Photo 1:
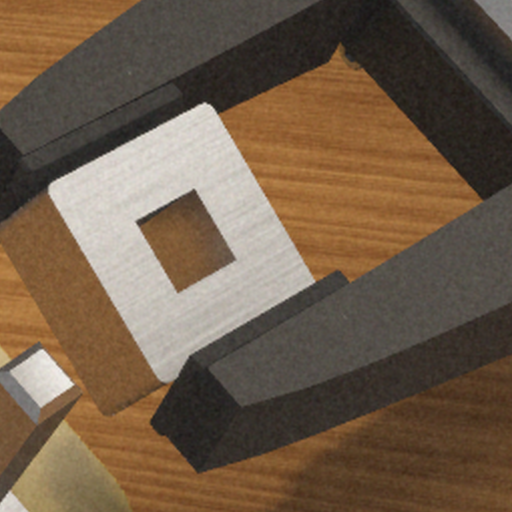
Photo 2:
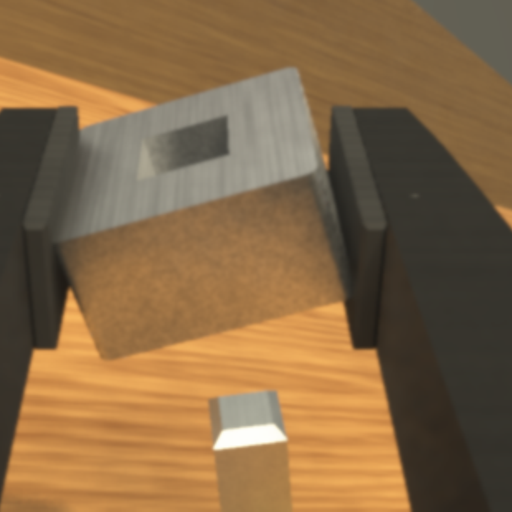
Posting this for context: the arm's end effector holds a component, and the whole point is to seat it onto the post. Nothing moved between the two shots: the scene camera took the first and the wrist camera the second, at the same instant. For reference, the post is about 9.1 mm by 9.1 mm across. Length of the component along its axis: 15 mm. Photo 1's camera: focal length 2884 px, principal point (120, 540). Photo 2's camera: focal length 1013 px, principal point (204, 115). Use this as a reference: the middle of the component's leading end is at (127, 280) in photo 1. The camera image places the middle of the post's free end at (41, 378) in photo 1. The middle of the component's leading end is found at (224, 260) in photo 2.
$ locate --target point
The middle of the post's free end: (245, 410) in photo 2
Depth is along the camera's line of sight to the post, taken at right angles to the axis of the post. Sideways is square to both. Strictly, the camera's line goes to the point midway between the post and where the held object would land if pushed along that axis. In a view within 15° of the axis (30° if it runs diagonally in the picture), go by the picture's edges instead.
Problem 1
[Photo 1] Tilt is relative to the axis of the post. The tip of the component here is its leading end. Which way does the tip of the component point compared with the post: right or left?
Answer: Left
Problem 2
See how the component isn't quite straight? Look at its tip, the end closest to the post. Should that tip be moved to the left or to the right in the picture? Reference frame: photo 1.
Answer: Right
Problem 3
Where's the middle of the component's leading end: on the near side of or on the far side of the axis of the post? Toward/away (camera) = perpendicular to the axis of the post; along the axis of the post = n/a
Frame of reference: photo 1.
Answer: Far side
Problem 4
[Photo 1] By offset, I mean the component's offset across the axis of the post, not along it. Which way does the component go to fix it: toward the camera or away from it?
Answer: Toward the camera, 2.4 mm.
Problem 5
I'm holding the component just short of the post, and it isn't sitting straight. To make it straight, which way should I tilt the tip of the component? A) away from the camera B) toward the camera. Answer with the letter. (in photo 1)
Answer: B
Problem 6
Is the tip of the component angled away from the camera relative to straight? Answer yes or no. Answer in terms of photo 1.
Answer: yes
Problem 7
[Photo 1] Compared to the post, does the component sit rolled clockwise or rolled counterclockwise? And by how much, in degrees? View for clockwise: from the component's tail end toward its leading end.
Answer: 4 degrees clockwise
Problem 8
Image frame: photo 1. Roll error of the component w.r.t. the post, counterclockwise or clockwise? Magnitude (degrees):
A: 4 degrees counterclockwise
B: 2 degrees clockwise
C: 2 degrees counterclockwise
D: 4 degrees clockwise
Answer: D
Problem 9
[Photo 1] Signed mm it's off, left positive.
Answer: -1.6 mm
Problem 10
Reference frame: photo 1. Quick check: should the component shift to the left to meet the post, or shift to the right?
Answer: It should shift to the left.
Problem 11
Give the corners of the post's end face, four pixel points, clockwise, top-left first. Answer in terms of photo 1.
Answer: (9, 371), (42, 348), (73, 384), (40, 407)
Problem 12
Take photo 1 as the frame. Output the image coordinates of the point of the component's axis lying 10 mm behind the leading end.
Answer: (166, 254)
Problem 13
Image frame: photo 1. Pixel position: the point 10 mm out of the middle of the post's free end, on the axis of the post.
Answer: (68, 341)
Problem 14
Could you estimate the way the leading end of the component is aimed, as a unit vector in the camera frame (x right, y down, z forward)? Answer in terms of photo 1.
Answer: [-0.46, 0.24, 0.85]
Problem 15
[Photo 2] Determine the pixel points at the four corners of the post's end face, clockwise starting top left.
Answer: (218, 396), (267, 390), (273, 424), (222, 431)
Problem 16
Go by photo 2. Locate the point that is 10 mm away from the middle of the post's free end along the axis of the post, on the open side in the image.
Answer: (239, 346)
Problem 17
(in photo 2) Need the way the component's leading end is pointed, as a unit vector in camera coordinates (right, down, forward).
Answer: [0.30, 0.87, 0.39]
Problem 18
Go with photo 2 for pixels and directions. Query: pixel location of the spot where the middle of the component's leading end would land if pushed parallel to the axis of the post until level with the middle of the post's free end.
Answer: (241, 426)
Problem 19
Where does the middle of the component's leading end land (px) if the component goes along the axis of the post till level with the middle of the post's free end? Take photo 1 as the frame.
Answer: (60, 373)
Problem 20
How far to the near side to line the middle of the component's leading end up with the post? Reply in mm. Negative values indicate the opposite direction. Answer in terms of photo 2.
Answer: -2.8
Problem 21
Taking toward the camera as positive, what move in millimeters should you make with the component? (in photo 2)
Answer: -2.8 mm
